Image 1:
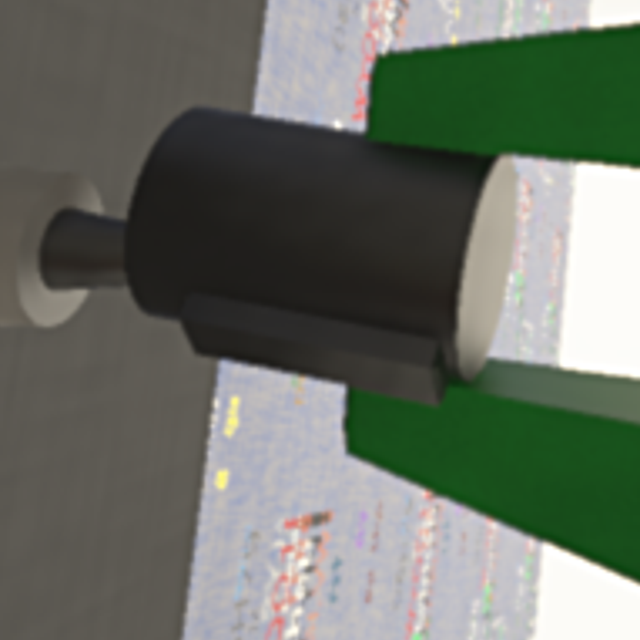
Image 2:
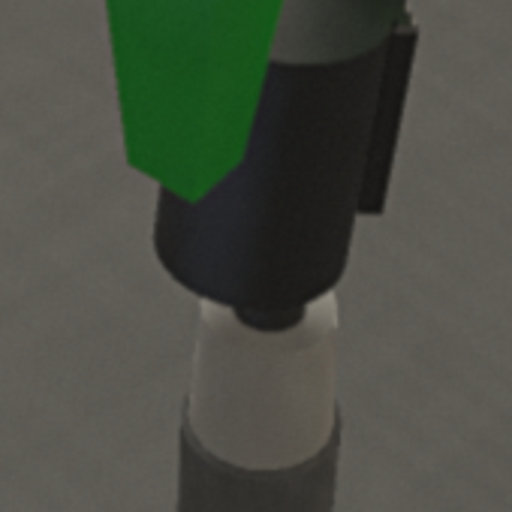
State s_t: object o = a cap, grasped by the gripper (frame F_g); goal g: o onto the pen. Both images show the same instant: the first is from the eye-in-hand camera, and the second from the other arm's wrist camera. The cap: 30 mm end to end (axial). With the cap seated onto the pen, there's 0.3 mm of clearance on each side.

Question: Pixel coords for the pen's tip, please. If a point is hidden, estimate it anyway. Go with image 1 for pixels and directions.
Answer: [169, 258]

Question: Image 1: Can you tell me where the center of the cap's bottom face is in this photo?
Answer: [181, 209]

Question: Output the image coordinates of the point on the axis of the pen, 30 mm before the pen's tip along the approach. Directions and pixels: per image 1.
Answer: [482, 286]

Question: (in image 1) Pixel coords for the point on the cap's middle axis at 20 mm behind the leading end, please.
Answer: [383, 246]

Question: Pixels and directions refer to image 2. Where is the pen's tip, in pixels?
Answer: [274, 228]

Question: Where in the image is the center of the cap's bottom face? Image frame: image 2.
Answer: [249, 246]

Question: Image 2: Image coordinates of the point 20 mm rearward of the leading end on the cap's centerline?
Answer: [275, 86]

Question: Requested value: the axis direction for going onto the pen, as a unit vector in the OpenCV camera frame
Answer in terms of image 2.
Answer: [-0.03, 0.81, 0.58]

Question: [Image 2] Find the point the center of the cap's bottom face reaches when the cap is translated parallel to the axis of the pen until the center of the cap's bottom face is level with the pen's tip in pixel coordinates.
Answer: [249, 254]

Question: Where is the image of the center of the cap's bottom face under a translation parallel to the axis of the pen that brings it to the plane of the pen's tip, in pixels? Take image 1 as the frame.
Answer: [171, 208]

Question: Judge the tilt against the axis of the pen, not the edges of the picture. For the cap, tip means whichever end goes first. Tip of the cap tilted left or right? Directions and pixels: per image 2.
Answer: Left

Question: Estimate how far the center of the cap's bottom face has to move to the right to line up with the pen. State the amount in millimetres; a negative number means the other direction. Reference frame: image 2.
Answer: 2.3

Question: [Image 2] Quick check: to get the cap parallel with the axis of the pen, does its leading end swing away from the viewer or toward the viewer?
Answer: away

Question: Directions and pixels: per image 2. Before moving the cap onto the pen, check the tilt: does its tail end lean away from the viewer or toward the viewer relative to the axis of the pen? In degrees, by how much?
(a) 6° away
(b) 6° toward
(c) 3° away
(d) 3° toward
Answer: c

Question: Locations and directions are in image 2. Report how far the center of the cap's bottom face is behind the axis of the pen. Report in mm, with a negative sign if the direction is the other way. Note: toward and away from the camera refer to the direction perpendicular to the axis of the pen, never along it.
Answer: -4.0

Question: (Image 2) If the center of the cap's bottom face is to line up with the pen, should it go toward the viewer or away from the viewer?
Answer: away
